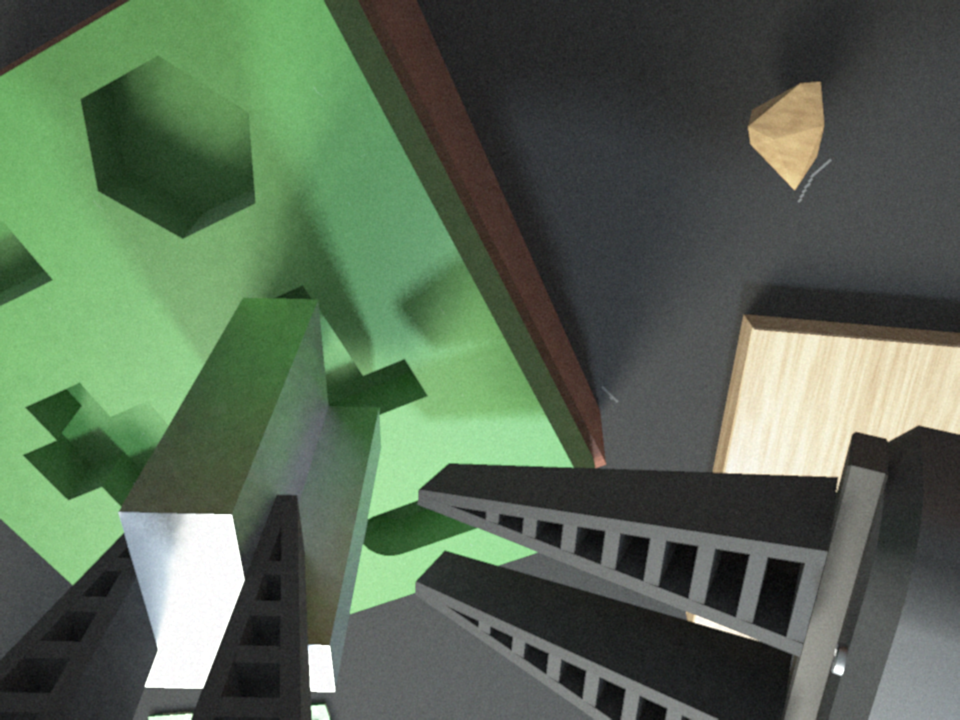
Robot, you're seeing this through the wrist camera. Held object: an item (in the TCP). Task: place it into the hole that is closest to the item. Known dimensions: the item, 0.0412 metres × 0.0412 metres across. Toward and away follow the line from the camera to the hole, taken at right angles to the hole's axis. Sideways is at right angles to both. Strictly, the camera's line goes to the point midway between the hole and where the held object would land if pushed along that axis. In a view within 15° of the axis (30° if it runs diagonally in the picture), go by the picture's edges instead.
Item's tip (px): [290, 376]
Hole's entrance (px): [318, 364]
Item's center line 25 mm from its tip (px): [264, 441]
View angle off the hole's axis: 35°
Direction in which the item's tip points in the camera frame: [0.01, -0.53, 0.85]
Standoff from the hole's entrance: 15.4 mm
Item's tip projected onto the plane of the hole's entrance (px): [303, 342]

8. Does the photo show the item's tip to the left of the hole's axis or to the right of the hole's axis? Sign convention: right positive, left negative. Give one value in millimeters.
-5.3

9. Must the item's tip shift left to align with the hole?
No

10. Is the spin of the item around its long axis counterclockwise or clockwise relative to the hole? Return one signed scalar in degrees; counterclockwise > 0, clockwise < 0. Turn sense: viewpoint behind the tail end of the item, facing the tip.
-27

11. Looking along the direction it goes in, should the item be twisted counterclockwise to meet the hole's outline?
Yes.

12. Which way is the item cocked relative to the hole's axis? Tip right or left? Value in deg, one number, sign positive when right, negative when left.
0

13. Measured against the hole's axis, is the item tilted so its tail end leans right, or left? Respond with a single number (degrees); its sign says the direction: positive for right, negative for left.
0

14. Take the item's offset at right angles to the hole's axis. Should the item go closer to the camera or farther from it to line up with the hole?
Farther

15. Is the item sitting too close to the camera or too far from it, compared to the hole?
Too close

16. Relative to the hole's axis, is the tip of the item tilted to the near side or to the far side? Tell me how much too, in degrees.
0°
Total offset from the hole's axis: 7.1 mm
